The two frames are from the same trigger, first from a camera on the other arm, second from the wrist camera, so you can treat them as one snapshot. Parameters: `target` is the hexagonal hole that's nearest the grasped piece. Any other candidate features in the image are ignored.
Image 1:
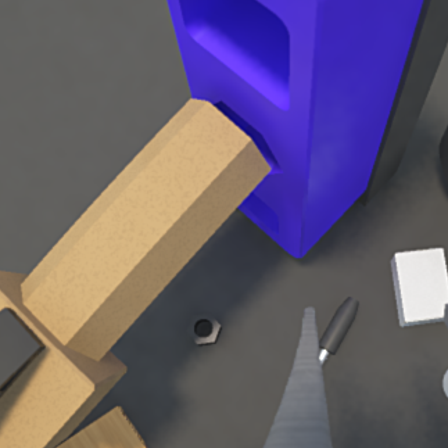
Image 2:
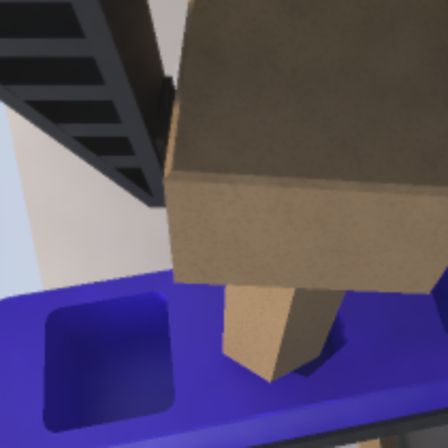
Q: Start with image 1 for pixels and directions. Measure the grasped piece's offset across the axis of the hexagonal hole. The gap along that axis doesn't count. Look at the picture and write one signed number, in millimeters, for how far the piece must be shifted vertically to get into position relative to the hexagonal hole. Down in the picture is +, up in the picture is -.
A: +4.3 mm
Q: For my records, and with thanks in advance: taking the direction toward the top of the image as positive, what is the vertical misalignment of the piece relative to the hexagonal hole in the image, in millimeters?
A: +4.3 mm
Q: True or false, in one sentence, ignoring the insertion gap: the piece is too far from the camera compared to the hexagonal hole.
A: False, it is not too far from the camera.
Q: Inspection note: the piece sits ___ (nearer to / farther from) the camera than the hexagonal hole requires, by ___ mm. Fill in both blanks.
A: Nearer to, 7.2 mm
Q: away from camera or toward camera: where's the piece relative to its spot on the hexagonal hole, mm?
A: toward camera, 7.2 mm
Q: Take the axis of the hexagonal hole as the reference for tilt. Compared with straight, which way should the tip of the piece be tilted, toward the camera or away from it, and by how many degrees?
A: Away from the camera, 6°
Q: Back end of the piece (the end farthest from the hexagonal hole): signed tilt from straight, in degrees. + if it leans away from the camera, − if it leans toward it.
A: 6°
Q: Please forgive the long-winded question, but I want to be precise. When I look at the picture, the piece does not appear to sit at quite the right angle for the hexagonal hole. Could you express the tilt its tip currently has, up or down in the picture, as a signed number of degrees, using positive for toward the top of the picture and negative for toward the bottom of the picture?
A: +4°
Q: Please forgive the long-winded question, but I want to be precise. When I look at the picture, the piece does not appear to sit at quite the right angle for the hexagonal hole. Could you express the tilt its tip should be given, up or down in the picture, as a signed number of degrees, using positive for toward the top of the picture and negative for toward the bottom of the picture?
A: -4°
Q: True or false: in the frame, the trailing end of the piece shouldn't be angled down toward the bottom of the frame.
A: True
